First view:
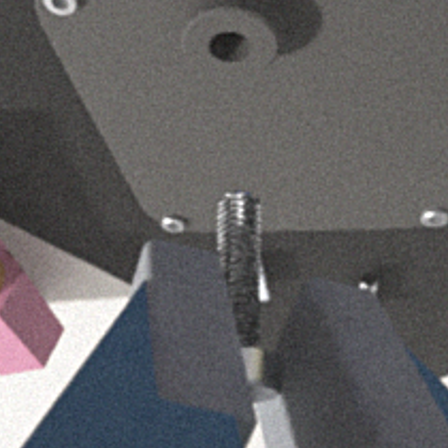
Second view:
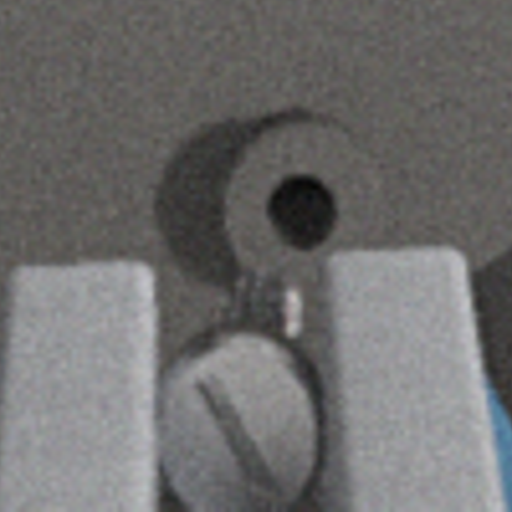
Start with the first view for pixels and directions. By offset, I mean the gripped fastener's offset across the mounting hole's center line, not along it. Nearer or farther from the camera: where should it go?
nearer
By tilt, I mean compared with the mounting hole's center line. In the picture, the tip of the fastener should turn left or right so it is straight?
right
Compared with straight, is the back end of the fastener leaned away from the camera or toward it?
Away from the camera
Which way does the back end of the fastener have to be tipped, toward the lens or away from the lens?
Toward the lens
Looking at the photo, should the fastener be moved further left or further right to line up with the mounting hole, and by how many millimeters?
Further left, 3.3 mm
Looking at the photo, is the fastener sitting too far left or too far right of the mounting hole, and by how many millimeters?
Too far right, 3.3 mm
